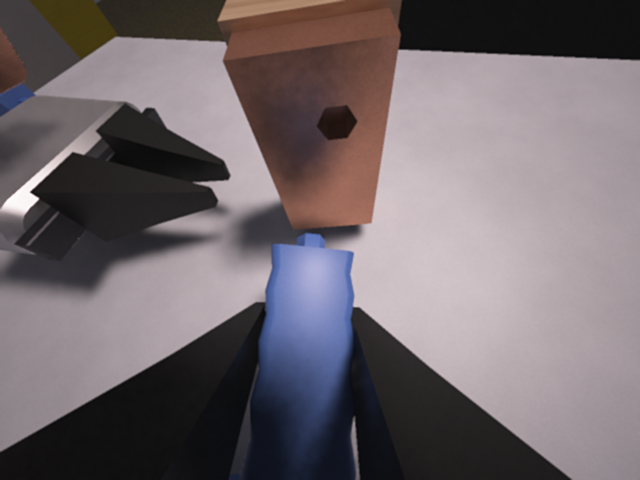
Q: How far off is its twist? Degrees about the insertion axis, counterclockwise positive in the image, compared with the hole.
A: -15

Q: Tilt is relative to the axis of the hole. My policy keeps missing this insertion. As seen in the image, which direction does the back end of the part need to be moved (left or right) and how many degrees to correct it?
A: Right, 4 degrees

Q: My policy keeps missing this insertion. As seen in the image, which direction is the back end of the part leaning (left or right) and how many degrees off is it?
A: Left, 4 degrees

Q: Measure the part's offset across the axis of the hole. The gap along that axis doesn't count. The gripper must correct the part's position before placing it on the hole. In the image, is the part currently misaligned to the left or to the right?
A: To the left

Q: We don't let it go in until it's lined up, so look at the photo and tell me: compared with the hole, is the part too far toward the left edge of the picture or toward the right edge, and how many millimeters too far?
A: Toward the left edge, 9.7 mm

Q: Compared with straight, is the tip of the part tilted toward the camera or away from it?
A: The tip is tilted 6° toward the camera.

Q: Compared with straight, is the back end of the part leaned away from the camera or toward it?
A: Away from the camera

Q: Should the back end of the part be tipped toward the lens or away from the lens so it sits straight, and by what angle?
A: Toward the lens, 6°

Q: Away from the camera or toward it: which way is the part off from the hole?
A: away

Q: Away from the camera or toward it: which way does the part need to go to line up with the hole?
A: toward

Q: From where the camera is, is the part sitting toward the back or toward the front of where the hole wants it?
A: back
